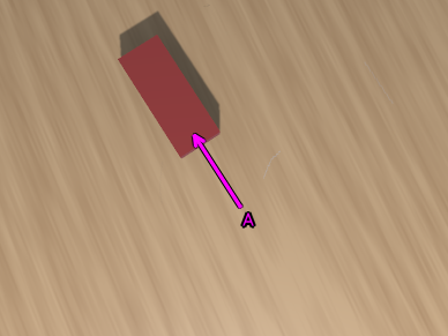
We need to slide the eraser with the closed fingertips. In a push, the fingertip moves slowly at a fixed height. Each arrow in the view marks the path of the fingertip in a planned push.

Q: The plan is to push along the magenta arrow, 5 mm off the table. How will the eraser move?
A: It slides along with almost no turn.
